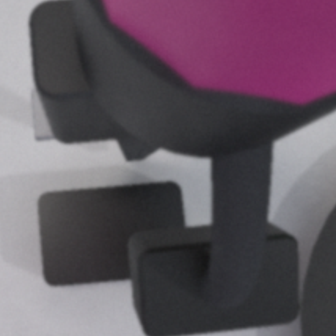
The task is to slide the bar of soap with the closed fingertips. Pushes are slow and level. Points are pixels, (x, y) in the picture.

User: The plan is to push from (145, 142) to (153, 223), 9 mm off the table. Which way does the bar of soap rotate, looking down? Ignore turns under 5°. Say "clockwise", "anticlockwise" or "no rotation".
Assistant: clockwise
